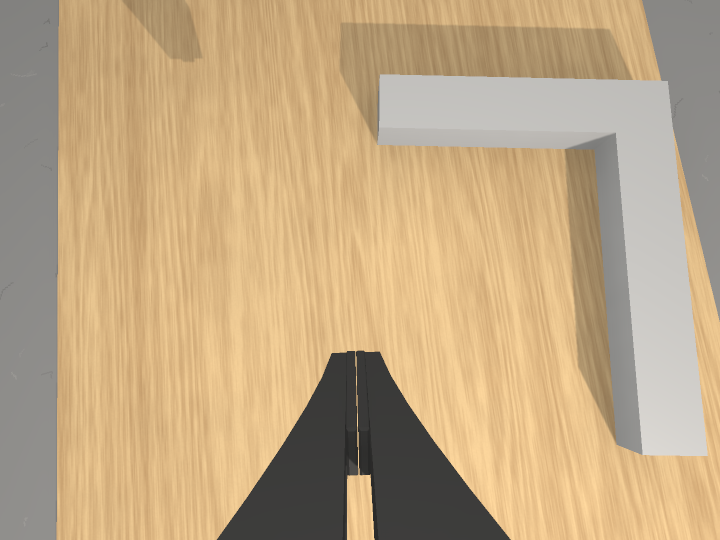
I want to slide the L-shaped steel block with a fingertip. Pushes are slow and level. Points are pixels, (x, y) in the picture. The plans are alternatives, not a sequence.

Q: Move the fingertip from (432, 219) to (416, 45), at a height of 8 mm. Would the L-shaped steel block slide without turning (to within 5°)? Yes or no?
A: No

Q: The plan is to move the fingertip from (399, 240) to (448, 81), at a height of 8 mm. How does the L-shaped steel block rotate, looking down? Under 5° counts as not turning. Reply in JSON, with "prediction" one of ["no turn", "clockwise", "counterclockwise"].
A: {"prediction": "clockwise"}

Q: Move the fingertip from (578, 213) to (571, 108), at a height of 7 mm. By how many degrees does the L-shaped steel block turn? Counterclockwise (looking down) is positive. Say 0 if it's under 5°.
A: 0

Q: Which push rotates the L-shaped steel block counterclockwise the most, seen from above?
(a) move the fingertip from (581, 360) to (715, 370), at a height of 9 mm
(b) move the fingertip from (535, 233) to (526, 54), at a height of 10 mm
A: (a)
